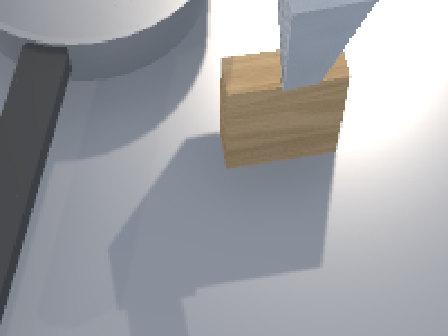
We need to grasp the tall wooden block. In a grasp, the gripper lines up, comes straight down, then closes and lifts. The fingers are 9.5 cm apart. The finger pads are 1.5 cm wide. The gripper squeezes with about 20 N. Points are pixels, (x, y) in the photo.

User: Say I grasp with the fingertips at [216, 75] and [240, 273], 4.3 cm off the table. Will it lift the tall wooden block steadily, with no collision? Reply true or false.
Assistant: false
